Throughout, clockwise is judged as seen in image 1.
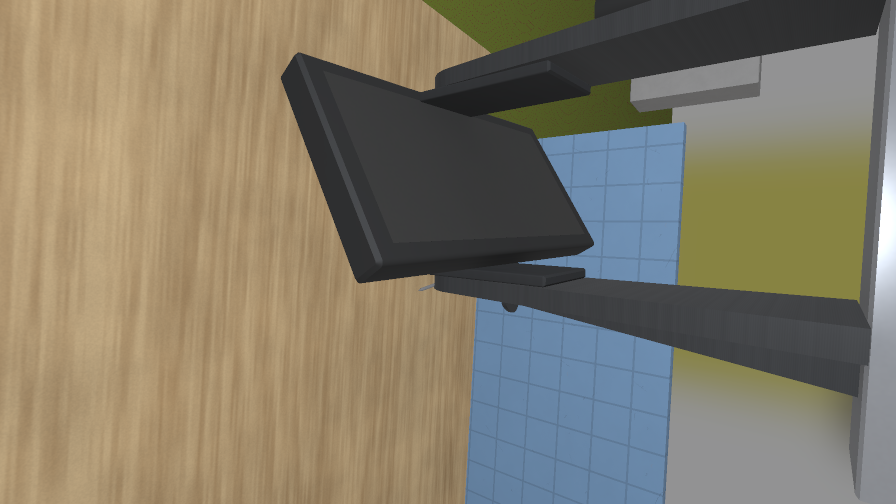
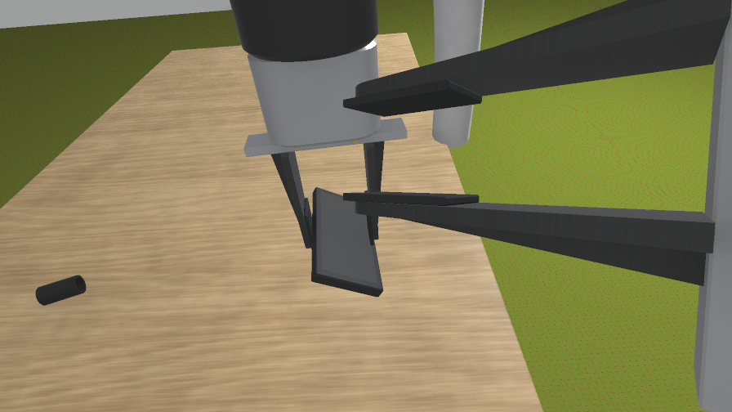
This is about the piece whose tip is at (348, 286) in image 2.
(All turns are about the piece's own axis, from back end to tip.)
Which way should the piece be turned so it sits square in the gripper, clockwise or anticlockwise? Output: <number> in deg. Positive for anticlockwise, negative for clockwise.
-31
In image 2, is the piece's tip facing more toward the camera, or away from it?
Toward
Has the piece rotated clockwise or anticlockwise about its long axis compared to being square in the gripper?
Anticlockwise
